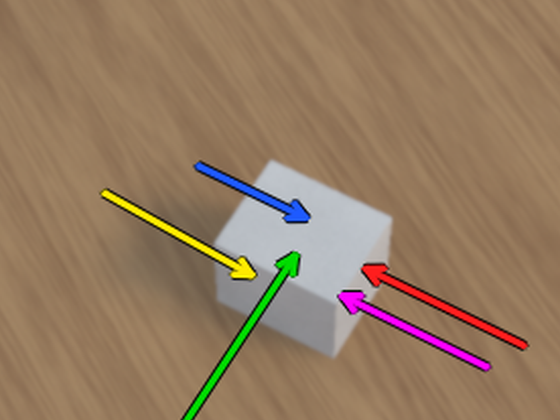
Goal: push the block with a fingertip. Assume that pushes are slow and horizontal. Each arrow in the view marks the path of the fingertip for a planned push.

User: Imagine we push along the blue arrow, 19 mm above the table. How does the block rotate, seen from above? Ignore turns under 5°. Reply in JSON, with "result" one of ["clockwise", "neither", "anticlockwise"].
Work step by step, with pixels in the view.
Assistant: The push goes from (198, 166) to (305, 217).
In the view, it goes mostly right.
The center of mass is at (302, 259). Projected to the push's height, it's at (302, 249).
The push's line passes above the center of mass.
Pushing right, above the center of mass, turns it clockwise.
Answer: {"result": "clockwise"}
